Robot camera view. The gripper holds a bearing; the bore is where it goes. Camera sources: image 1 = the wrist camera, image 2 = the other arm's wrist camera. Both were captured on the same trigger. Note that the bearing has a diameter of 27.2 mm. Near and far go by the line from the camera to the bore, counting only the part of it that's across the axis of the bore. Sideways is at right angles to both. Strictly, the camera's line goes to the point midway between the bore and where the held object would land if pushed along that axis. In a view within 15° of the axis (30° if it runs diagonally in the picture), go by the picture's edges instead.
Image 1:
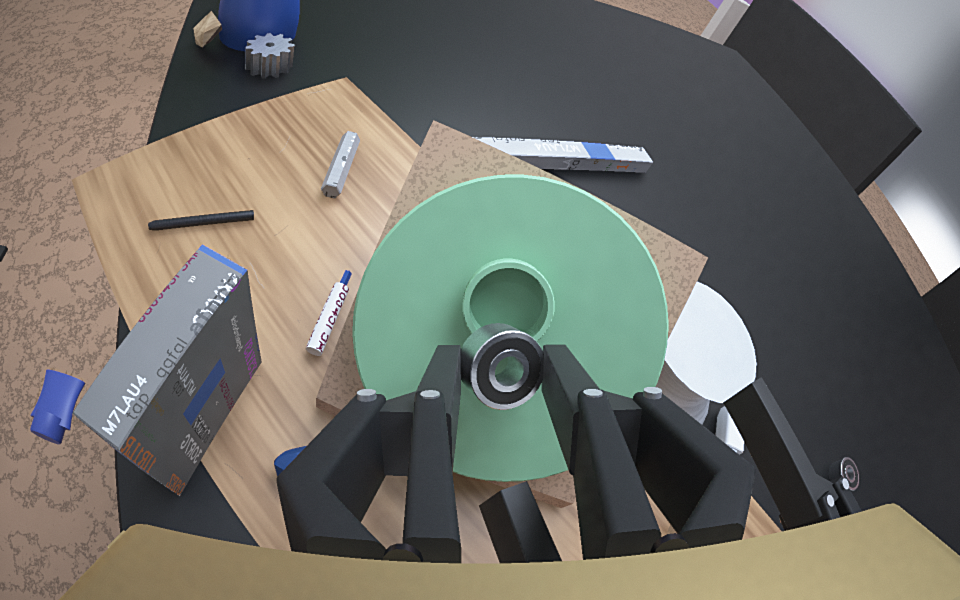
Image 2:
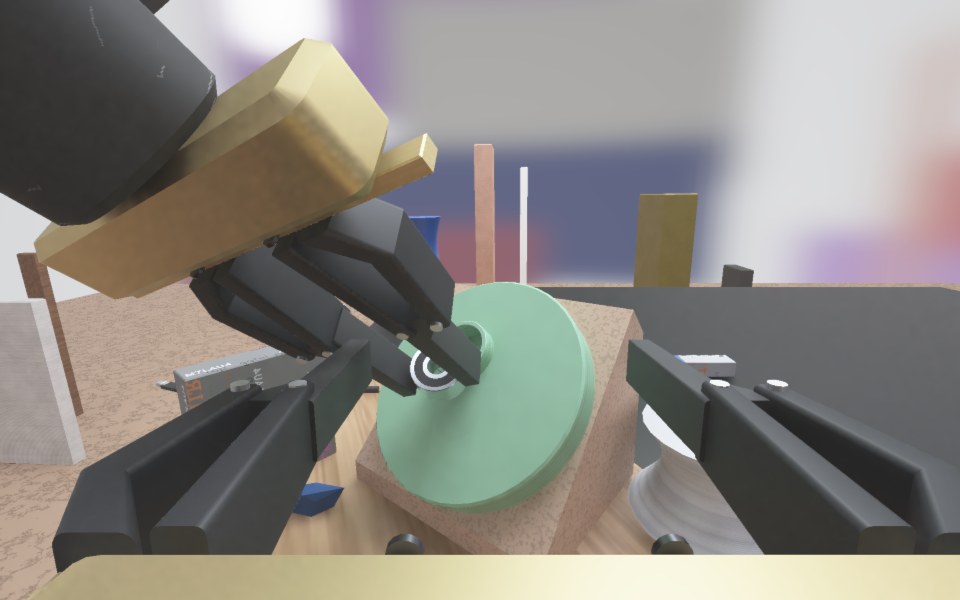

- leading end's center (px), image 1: (494, 361)
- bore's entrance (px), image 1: (508, 307)
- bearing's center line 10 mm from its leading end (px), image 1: (506, 369)
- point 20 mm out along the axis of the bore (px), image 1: (512, 319)
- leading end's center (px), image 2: (442, 376)
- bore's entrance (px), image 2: (459, 347)
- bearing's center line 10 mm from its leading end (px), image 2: (438, 367)
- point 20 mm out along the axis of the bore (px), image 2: (438, 329)
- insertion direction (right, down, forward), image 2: [0.47, 0.53, 0.71]
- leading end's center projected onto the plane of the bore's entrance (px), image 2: (447, 380)
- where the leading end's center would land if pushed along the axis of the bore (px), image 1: (494, 356)
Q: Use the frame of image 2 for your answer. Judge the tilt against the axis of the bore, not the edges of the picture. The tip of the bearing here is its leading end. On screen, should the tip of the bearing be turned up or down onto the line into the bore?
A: up
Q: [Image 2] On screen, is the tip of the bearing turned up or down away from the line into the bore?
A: down
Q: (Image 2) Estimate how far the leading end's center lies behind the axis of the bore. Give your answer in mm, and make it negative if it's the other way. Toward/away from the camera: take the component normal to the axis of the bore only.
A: -8
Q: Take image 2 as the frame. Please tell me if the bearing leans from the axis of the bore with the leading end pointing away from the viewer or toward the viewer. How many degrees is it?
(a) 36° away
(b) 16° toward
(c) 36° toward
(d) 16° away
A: d
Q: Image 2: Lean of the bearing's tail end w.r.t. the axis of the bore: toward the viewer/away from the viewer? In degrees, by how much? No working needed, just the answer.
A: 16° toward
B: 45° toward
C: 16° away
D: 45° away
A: A
